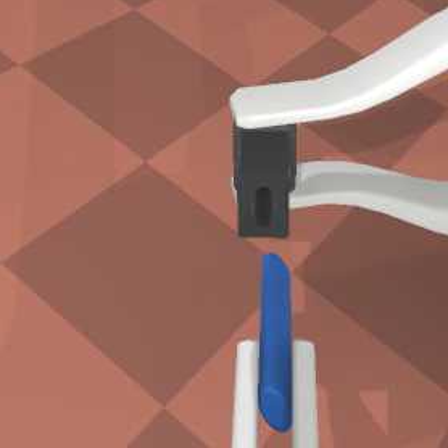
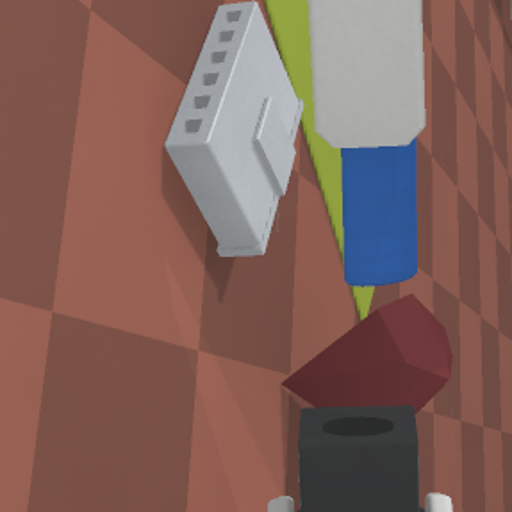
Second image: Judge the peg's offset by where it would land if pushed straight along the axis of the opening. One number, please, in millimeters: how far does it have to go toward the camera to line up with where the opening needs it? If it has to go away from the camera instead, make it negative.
-2 mm

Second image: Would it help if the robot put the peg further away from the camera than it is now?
Yes

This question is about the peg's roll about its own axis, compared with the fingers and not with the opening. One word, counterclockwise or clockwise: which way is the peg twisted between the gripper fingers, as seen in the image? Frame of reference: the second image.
counterclockwise

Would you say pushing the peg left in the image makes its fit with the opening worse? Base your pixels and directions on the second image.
No

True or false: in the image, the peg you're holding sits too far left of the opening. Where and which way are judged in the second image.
False

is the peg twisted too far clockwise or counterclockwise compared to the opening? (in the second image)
counterclockwise

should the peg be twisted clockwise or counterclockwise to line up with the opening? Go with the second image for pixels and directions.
clockwise
